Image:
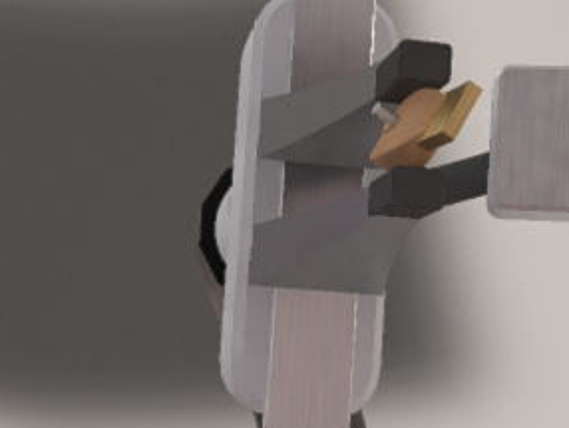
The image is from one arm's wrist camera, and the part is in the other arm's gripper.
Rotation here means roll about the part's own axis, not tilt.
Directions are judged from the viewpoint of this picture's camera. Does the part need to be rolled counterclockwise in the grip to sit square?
Yes
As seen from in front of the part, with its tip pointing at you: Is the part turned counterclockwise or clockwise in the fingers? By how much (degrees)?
27 degrees clockwise
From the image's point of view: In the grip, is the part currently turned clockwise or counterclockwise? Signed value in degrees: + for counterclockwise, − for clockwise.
-27
